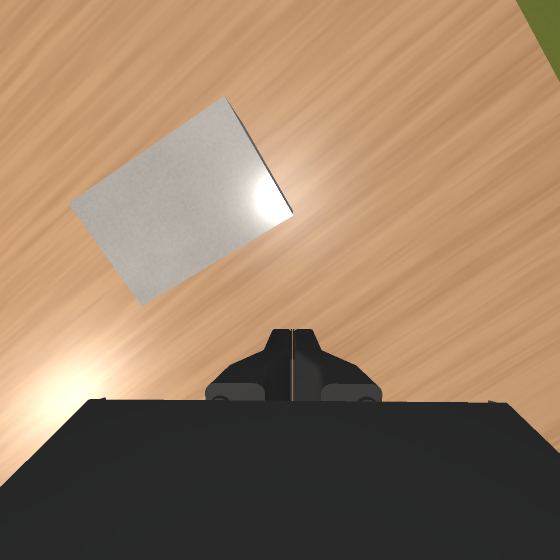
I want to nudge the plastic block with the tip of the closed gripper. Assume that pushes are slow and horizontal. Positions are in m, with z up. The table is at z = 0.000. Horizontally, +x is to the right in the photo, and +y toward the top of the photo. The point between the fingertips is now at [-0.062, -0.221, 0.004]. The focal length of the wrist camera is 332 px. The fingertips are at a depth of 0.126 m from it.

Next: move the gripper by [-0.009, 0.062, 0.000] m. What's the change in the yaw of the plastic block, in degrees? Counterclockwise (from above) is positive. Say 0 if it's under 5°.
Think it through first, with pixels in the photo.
The push goes from [292, 357] to [267, 188].
In the photo, it goes mostly up.
The center of mass is at [196, 207]. Projected to the push's height, it's at [205, 206].
The push's line passes right of the center of mass.
Pushing up, right of the center of mass, turns it counterclockwise.
Answer: 44

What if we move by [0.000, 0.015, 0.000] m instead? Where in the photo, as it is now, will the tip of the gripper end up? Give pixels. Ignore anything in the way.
[293, 319]

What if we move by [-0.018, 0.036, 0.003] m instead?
[241, 264]

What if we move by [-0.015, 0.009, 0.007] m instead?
[249, 342]
